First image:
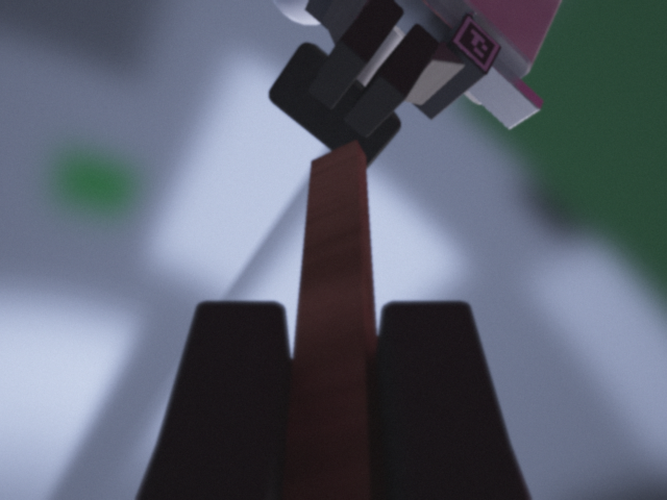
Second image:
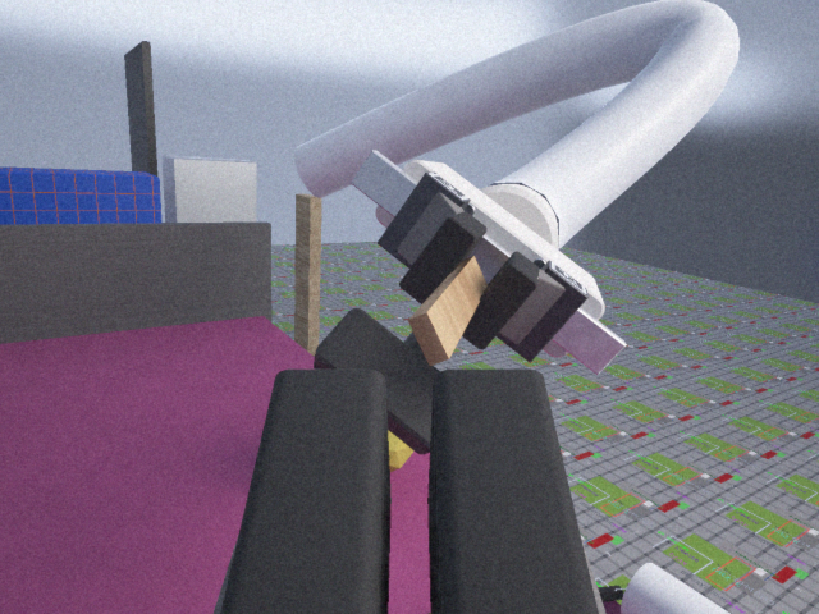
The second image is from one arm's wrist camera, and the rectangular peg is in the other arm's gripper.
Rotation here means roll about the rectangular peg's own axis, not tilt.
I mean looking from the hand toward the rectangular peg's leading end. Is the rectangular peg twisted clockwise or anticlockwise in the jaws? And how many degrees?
28° anticlockwise
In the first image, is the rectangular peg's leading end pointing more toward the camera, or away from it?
Away
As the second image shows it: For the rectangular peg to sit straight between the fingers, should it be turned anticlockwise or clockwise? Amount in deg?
28° anticlockwise
